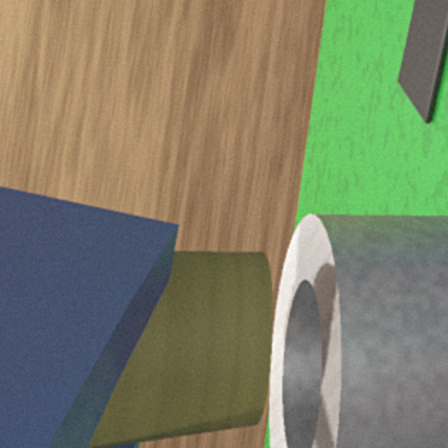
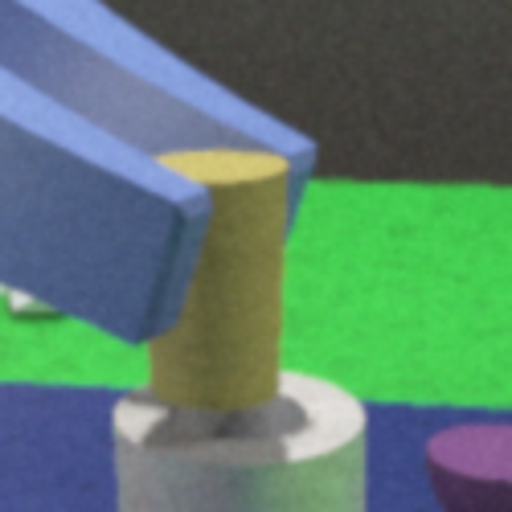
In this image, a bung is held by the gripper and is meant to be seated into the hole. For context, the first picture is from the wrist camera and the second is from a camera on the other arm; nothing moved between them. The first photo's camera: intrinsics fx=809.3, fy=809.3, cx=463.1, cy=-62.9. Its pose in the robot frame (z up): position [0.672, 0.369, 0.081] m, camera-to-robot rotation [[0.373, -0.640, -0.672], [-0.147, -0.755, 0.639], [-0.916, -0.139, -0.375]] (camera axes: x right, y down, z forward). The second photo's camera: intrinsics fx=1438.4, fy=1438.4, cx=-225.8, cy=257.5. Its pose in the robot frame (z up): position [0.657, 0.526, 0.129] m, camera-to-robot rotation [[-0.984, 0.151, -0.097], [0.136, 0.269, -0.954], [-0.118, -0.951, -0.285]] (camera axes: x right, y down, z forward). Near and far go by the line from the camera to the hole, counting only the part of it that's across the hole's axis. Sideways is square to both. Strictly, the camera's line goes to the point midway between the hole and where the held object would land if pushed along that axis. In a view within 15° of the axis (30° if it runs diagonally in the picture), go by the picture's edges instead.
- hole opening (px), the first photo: (300, 369)
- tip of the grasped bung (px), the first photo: (258, 334)
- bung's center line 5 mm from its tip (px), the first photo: (196, 339)
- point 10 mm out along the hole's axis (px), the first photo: (181, 376)
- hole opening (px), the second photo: (236, 412)
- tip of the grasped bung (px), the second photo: (214, 387)
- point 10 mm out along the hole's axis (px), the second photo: (233, 327)
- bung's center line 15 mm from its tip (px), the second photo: (212, 252)
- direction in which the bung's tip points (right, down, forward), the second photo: [0.10, 0.96, 0.27]
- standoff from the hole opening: 4 mm
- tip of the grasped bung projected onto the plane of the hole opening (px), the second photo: (215, 425)
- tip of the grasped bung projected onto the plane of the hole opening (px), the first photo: (309, 332)
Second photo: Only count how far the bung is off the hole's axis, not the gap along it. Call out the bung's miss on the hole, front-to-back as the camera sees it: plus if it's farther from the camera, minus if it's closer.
-3 mm
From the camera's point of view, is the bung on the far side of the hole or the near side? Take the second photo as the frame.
The near side
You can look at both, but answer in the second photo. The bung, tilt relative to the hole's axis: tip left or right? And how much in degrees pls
1° left
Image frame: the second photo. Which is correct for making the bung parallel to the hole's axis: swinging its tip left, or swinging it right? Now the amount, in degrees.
1° right
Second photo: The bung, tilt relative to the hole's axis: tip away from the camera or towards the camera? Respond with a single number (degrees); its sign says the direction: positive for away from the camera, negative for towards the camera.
-1
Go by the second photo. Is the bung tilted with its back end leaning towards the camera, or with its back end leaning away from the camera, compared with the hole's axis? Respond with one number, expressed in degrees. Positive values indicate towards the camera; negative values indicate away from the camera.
-1
